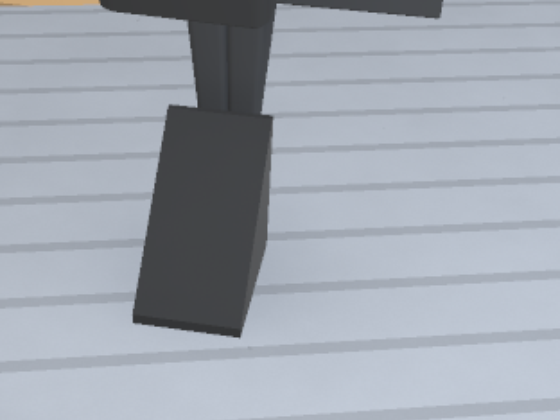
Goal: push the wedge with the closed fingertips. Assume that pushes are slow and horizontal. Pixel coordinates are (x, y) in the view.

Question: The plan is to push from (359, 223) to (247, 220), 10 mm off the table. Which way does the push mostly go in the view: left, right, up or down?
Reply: left

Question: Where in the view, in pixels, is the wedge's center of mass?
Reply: (208, 225)

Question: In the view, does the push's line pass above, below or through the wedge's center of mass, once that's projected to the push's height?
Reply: Above it

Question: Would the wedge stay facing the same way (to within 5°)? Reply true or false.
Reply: false
